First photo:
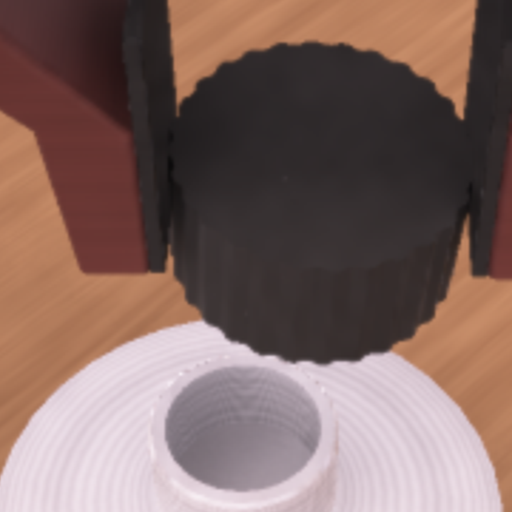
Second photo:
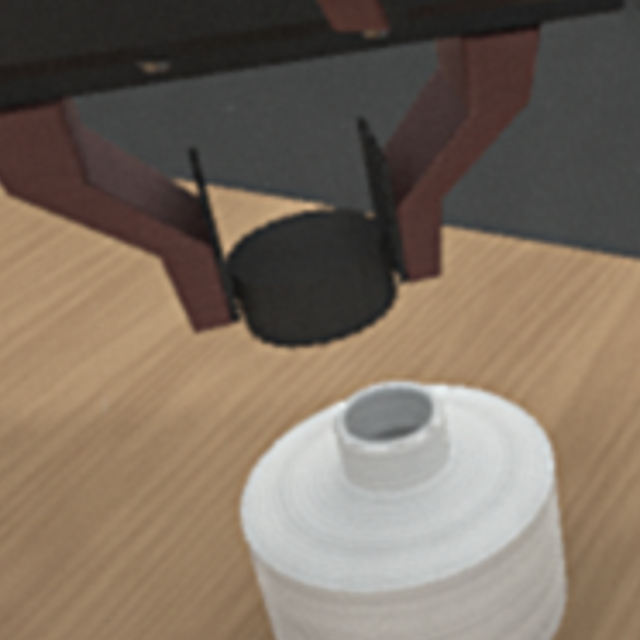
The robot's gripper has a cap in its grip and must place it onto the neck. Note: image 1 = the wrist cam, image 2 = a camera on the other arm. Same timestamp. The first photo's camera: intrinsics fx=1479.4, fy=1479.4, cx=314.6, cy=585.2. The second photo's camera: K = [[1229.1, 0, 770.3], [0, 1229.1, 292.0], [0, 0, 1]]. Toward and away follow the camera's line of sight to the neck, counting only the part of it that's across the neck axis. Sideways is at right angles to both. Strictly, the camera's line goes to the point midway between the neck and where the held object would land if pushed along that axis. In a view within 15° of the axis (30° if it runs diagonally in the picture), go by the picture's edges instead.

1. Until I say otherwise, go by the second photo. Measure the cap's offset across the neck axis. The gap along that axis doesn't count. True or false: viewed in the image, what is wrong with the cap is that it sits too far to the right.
False

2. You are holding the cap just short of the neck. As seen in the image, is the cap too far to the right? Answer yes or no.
No

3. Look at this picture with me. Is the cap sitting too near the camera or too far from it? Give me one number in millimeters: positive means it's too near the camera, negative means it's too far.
+1 mm

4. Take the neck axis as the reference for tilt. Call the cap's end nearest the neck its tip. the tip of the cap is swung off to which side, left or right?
right

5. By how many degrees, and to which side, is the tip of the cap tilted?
4° to the right

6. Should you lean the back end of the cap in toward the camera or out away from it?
toward

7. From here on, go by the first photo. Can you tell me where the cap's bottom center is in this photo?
(312, 250)

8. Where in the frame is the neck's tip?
(243, 426)

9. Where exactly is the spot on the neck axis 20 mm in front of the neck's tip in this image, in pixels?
(236, 317)

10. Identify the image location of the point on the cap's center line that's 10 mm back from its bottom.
(319, 181)

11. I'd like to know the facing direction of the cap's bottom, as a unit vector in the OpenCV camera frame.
[-0.07, 0.47, 0.88]

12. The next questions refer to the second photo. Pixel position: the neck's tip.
(388, 413)

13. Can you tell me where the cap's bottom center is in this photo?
(323, 305)

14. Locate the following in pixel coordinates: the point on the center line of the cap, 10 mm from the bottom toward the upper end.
(310, 263)

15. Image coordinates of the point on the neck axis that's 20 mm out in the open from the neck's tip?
(373, 338)

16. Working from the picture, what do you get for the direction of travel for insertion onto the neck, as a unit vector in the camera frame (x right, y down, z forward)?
[-0.02, 0.83, 0.55]

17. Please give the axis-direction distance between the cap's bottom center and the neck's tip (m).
0.031

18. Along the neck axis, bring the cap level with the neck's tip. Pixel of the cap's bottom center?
(349, 424)

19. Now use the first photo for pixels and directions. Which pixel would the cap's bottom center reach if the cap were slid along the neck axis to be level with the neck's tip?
(311, 427)
